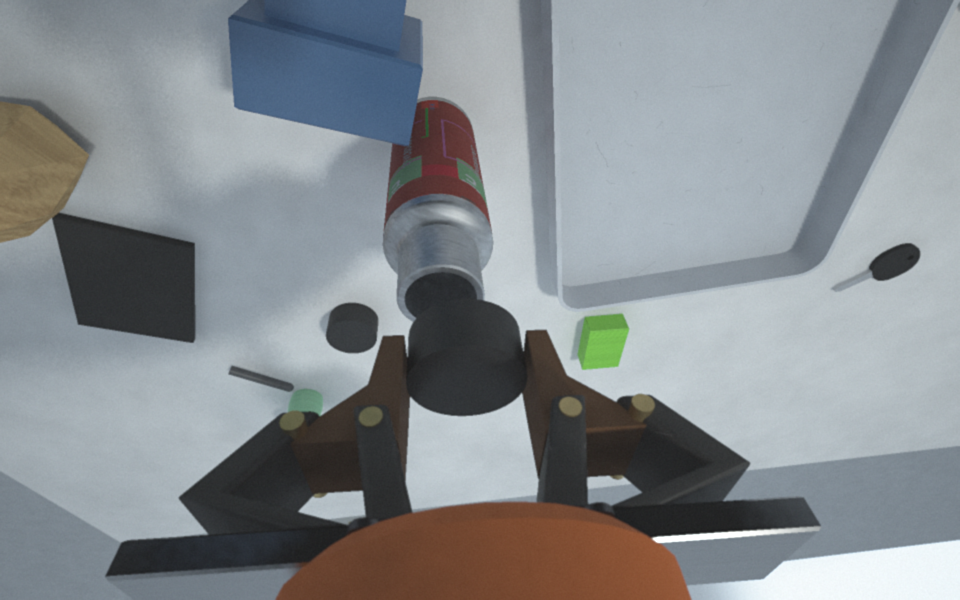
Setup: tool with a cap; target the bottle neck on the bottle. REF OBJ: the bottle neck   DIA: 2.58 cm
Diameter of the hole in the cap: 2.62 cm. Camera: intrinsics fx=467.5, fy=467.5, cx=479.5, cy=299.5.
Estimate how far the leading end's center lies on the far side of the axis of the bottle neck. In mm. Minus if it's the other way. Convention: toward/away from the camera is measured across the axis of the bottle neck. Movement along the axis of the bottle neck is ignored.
-1
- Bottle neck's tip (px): (441, 299)
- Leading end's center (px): (464, 337)
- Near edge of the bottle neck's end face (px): (438, 267)
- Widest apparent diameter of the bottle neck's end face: 85 px
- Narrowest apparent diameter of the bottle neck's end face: 61 px
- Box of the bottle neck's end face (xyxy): [398, 267, 483, 328]
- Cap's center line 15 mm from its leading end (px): (467, 383)
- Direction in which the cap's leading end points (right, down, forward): [-0.07, -0.71, 0.71]
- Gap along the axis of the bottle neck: 16 mm
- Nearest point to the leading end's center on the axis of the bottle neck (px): (442, 340)
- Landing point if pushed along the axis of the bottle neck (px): (460, 297)
